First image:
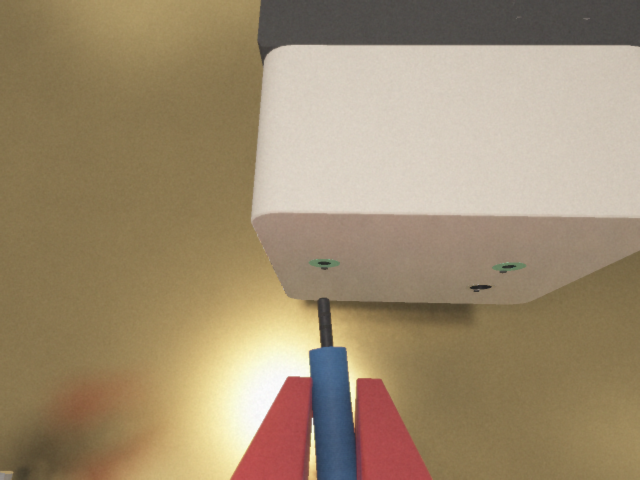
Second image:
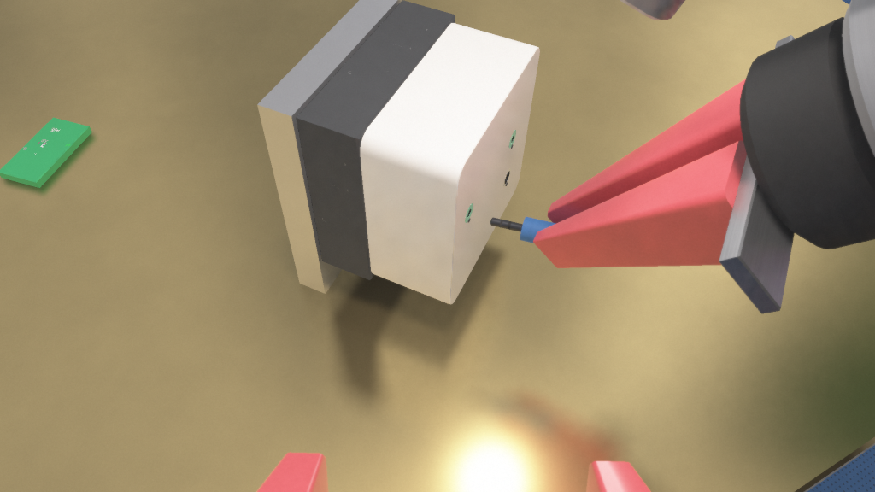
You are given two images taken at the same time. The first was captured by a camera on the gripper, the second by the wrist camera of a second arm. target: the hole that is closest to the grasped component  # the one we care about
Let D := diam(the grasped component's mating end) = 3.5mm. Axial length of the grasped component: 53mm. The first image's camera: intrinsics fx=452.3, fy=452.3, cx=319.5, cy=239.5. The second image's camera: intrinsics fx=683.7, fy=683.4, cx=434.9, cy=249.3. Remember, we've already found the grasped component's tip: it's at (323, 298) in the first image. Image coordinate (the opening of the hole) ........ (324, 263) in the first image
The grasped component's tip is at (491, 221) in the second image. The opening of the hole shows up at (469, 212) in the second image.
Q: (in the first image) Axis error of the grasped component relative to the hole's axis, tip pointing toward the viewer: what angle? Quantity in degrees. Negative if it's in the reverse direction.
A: -3
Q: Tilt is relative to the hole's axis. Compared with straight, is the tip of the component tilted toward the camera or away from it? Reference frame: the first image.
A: The tip is tilted 3° away from the camera.
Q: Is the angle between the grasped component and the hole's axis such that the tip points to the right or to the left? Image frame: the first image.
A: left
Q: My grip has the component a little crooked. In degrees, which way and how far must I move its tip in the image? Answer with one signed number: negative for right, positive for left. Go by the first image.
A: -6°
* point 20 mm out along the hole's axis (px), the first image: (322, 334)
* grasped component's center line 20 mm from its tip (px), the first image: (329, 373)
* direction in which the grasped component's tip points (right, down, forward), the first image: [-0.08, -0.92, 0.37]
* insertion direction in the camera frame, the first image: [0.03, -0.95, 0.32]
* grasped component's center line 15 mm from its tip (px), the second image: (525, 228)
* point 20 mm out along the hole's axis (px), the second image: (512, 228)
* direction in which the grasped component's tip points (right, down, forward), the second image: [-0.95, -0.23, 0.23]
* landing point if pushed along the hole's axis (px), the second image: (469, 213)
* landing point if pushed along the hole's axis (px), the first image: (324, 263)
